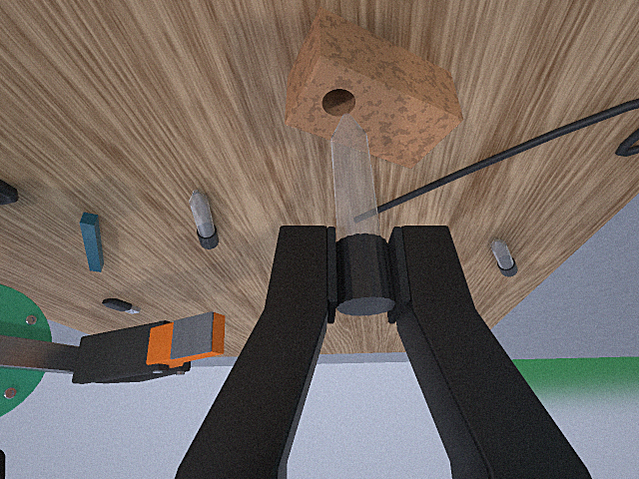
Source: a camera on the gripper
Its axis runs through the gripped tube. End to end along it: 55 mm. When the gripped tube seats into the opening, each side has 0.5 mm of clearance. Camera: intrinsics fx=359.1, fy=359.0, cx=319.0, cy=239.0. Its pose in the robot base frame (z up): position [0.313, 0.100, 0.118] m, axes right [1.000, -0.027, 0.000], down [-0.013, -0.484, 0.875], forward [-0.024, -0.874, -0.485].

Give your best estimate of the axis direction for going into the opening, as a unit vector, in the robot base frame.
[0.00, 0.00, -1.00]

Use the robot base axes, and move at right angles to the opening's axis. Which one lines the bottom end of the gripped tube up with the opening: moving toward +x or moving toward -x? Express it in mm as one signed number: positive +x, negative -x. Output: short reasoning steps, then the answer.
Move to the right ≈ -2.1 mm, along [1.00, 0.06, 0.00]
Move away from the viewer ≈ 7.9 mm, along [0.06, -1.00, 0.00]
x: -2.1 × 1.0 + 7.9 × 0.06 = -1.6 mm
Final answer: -1.6

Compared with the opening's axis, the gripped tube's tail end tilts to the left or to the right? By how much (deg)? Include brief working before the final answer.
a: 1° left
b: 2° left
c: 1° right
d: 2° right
Tip at [346, 116]
50 mm back along its center line: [364, 285]
If it were straight, that would be at [355, 285]
The difference has a component of 8.7 px to the right
At about 4.8 px/mm, that's 8.7 / 4.8 = 1.8 mm
Its tail end leans asin(1.8 / 50) = 2° that way, so its tip points to the left
Final answer: d

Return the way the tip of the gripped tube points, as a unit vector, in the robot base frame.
[-0.04, 0.00, -1.00]

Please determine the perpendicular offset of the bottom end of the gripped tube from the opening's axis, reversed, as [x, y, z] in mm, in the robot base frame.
[-1.6, -8.0, 0.0]

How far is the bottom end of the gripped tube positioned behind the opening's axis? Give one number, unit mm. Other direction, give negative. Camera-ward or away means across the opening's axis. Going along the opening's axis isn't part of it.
-7.9

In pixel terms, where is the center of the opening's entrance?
[338, 103]

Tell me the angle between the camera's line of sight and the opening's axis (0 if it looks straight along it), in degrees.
40°

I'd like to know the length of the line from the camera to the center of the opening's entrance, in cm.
12.2 cm

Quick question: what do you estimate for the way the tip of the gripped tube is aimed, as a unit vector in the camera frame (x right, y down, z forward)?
[-0.04, -0.87, 0.48]

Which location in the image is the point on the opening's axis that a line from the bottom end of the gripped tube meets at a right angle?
[340, 137]

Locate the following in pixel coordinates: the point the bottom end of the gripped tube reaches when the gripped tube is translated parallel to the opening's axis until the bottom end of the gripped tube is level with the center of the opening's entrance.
[344, 80]
